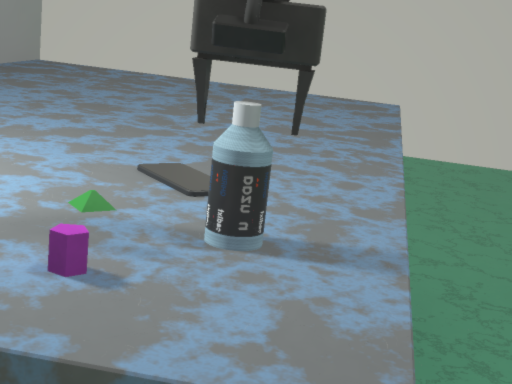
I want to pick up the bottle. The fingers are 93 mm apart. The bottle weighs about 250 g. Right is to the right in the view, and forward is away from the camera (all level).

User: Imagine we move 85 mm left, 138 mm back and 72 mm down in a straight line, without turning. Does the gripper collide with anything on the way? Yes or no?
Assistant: No
